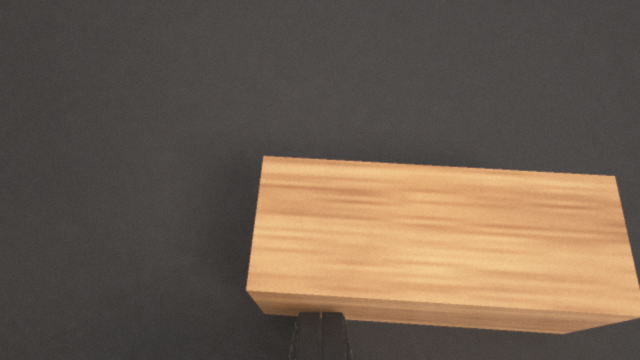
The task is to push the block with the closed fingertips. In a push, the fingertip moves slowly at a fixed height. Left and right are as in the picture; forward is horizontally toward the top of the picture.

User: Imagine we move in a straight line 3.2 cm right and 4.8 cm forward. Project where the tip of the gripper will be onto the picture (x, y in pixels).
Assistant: (408, 196)

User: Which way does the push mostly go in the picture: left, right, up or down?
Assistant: up

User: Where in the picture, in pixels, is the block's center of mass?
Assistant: (423, 251)

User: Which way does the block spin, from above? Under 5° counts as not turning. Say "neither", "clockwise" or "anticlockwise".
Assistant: clockwise

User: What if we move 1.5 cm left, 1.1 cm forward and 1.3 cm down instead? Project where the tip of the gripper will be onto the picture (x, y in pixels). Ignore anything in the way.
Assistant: (279, 306)
